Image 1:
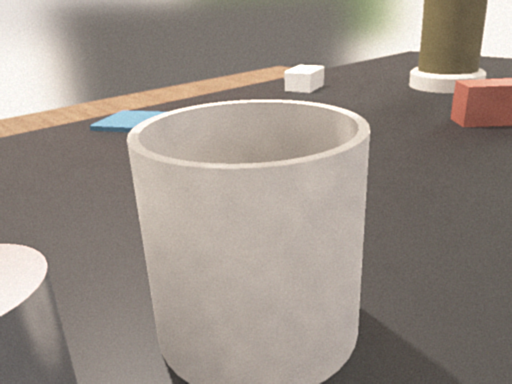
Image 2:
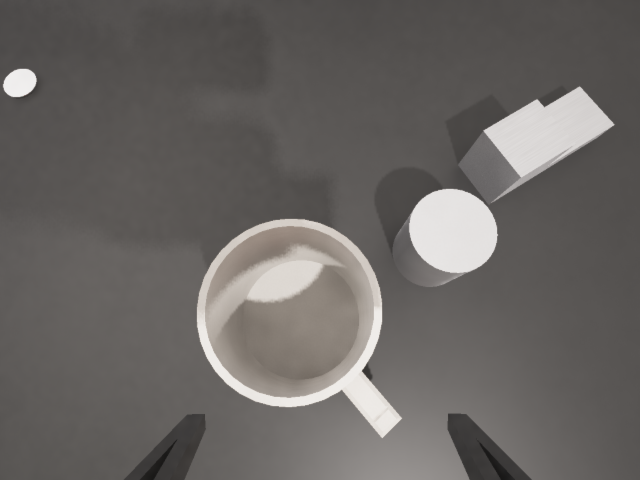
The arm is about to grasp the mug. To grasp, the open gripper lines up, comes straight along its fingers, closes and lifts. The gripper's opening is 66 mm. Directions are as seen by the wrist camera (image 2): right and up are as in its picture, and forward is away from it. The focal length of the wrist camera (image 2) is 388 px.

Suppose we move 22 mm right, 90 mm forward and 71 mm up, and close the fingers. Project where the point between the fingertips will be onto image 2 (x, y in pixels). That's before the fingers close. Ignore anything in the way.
(366, 197)

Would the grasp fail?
Yes

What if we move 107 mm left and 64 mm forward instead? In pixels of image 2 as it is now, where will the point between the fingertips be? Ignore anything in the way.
(79, 352)

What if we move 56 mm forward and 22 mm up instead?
(323, 305)

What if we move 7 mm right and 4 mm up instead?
(352, 405)

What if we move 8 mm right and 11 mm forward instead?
(351, 404)
